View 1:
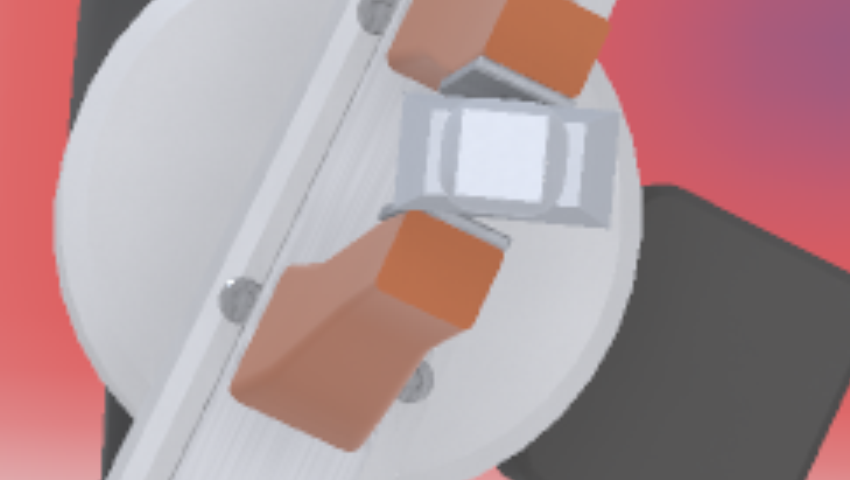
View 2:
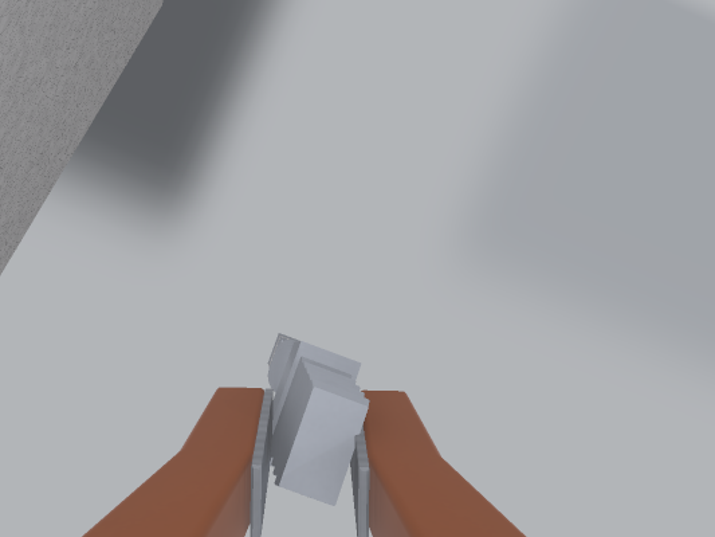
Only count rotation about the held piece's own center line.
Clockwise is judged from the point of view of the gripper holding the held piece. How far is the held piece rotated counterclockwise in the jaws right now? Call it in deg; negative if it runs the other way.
-20
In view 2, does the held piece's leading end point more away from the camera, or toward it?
away
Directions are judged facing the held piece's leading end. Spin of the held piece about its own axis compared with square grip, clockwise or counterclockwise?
counterclockwise
